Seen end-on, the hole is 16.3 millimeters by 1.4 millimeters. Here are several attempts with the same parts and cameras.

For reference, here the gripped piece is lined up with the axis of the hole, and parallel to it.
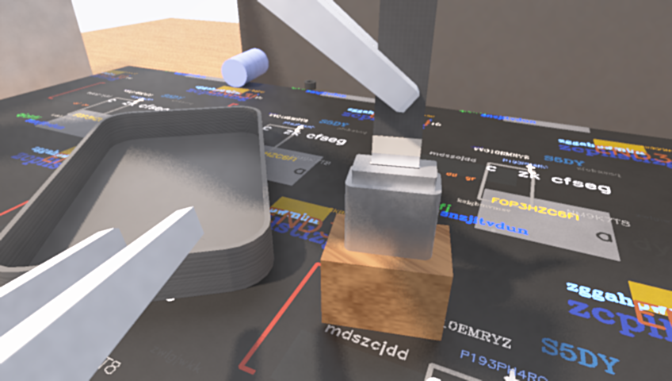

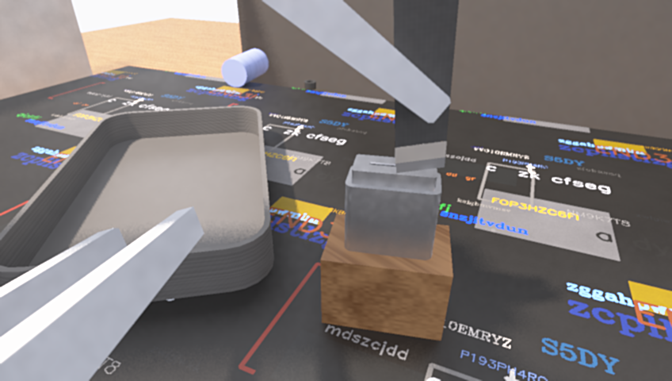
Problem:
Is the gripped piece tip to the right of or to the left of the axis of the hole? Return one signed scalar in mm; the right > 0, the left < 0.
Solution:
8.1
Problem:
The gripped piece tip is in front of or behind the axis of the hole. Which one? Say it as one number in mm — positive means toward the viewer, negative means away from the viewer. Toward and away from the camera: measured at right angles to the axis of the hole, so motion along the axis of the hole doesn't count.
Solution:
4.9
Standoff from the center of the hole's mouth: 1.7 mm

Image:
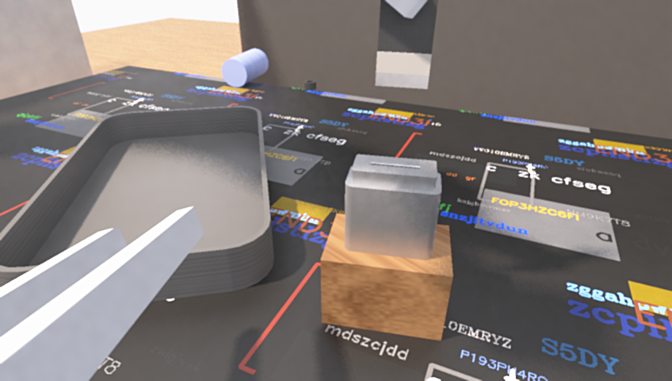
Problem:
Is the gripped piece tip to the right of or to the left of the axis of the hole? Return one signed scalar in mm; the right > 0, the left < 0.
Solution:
-0.1
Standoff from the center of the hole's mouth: 26.5 mm

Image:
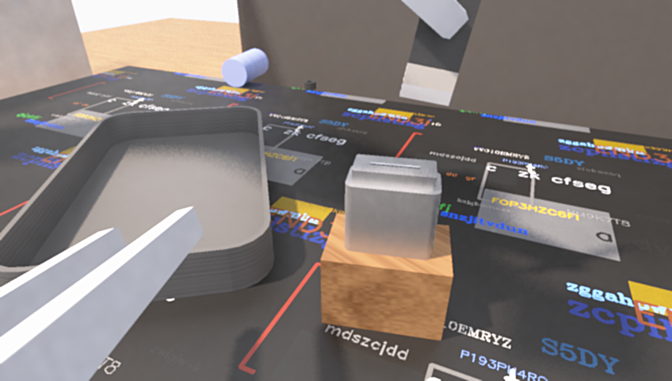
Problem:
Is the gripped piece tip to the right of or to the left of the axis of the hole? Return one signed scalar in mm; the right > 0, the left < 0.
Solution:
7.2
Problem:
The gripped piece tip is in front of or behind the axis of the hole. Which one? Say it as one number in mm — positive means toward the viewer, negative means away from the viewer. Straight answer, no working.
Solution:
-1.4
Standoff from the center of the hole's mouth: 22.1 mm
